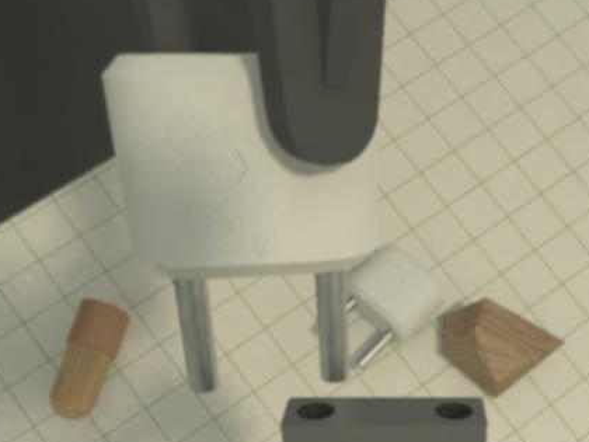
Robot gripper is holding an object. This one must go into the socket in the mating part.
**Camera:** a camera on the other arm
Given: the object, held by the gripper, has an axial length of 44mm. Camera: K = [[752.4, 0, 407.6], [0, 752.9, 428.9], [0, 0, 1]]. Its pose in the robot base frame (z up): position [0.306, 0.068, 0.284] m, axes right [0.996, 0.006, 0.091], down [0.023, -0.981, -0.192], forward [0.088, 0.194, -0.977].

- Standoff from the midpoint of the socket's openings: 0.0002 m
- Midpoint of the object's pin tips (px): (271, 384)
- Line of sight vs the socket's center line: 63.4°
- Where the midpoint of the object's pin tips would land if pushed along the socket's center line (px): (271, 385)
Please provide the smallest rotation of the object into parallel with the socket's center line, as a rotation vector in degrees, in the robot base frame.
[0, 0, 0]
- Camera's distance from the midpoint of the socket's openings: 10.4 cm
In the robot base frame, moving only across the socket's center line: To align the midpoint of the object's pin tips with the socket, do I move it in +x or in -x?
+x
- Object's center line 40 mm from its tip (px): (244, 86)
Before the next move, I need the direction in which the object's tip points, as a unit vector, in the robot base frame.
[0.06, -0.78, -0.62]
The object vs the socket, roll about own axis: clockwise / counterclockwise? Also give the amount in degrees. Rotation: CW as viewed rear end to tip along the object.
Counterclockwise, 11.2°
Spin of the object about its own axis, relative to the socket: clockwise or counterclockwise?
Counterclockwise
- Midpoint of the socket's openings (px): (384, 410)
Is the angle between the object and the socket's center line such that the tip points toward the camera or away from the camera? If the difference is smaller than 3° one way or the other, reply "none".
none
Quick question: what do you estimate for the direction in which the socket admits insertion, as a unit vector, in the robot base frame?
[0.06, -0.78, -0.63]
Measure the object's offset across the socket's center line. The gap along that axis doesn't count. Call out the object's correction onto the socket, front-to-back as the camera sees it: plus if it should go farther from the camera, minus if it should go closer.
-10.3 mm
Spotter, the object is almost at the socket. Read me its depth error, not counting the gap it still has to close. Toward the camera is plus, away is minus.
-10.3 mm
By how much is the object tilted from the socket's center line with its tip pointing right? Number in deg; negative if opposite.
-0.1
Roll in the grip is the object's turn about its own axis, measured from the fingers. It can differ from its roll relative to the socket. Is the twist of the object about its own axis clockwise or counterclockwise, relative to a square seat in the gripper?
Clockwise
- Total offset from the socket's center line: 0.0190 m
